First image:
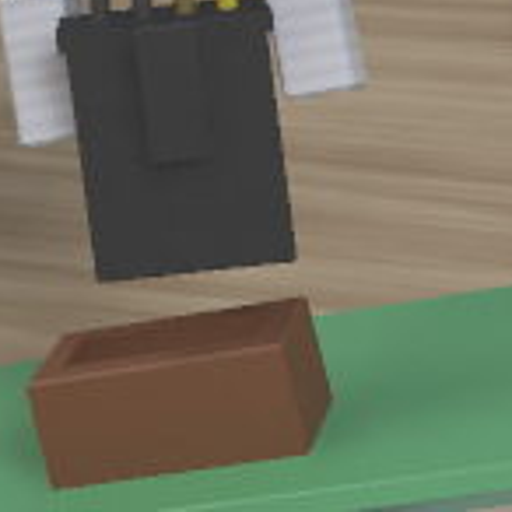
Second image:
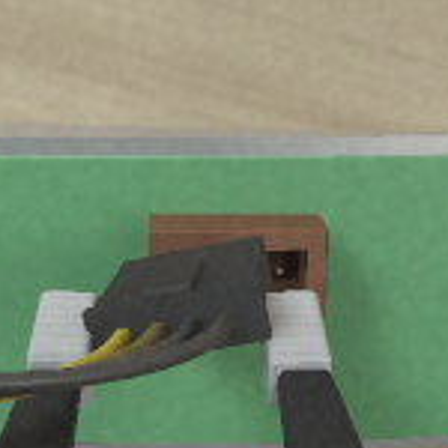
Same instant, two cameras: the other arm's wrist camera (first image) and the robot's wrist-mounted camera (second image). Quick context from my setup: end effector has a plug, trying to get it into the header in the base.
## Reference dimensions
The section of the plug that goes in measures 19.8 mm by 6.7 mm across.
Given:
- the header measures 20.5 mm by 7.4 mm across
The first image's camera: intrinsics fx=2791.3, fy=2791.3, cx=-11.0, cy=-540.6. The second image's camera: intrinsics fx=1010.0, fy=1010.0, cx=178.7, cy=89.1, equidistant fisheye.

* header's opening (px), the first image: x=166, y=338
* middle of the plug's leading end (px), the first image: x=196, y=262
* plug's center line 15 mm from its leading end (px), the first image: x=177, y=113
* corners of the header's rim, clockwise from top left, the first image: x=80, y=340, x=270, y=310, x=256, y=337, x=61, y=367
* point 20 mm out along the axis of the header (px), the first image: x=116, y=146
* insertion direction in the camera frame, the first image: [0.25, 0.97, 0.00]
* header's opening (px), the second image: x=238, y=274
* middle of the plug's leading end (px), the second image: x=198, y=270
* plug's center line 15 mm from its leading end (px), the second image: x=185, y=301
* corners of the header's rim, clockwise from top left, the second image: x=169, y=250, x=307, y=249, x=306, y=297, x=169, y=298
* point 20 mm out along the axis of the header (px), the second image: x=246, y=316
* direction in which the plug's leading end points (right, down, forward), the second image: [0.13, -0.09, 0.99]
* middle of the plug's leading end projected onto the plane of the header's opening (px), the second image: x=197, y=255
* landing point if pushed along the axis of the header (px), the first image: x=217, y=340
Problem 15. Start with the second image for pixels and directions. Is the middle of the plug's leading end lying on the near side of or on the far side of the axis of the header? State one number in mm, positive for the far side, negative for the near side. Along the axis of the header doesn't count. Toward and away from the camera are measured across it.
-4
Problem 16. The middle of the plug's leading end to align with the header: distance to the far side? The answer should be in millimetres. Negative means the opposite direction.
4
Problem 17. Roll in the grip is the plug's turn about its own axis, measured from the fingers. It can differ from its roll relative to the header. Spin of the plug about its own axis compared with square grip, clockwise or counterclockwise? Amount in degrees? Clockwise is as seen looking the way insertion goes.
13.0 degrees counterclockwise
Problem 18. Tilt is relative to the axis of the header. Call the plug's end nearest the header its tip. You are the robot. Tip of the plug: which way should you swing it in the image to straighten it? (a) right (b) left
b
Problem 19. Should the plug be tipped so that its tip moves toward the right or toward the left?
Its tip should move toward the left.
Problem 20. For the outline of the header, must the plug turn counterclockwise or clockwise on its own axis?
clockwise
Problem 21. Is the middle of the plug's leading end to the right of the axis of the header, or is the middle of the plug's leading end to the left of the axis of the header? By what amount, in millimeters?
6 mm left
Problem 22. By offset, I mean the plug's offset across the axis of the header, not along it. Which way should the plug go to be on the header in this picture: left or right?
right
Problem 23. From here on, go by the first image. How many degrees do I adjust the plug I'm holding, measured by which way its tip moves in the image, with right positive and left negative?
6.9°
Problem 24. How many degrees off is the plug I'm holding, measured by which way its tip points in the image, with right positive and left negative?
-6.9°
